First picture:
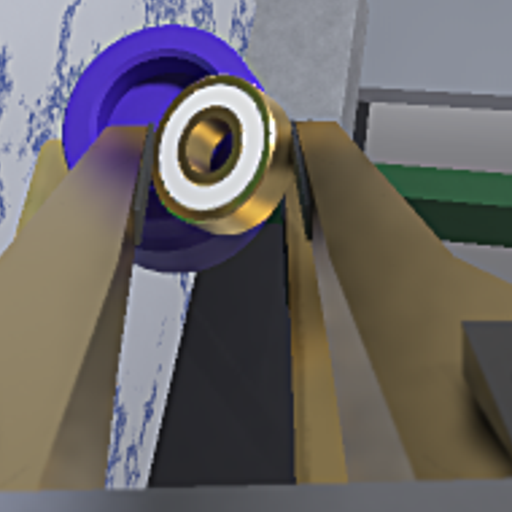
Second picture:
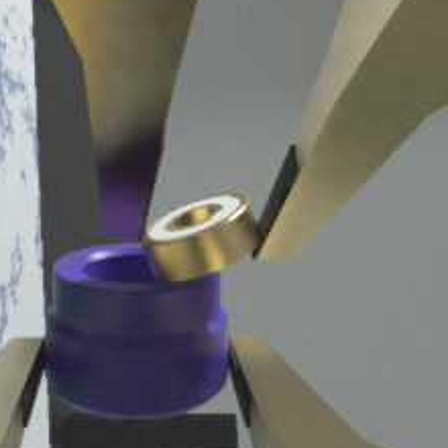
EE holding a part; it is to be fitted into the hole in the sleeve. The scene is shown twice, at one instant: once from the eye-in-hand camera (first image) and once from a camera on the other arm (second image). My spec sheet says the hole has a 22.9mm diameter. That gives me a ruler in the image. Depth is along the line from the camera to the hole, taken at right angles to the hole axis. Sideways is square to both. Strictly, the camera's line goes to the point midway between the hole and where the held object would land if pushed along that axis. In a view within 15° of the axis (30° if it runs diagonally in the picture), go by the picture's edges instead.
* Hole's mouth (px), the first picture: (159, 115)
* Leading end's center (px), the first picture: (233, 159)
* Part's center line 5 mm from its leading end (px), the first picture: (217, 149)
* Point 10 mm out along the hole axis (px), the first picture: (147, 90)
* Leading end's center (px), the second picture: (206, 252)
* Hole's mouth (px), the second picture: (136, 264)
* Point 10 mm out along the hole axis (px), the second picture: (136, 216)
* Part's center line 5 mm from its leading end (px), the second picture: (197, 228)
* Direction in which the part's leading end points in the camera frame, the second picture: [0.36, 0.93, 0.06]
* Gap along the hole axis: 5.5 mm
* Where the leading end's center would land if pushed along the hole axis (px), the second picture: (206, 280)
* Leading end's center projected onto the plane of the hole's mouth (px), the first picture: (238, 172)
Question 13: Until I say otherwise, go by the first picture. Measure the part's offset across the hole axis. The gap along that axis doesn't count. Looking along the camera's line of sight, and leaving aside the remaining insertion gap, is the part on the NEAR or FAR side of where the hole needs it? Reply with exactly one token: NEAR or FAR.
NEAR
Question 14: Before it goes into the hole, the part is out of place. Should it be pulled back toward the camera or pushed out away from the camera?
Pushed out
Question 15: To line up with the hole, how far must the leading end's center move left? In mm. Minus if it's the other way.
8.2
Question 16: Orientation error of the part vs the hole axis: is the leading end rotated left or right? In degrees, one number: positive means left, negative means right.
-20
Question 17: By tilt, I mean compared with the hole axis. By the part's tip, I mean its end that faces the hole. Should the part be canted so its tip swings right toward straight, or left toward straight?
Left
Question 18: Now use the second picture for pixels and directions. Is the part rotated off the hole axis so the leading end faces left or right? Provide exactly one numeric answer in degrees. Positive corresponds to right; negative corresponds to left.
21
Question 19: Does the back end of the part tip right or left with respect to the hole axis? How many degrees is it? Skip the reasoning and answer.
Left, 21°
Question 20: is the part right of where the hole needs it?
yes
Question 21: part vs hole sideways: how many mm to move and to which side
14.1 mm, left
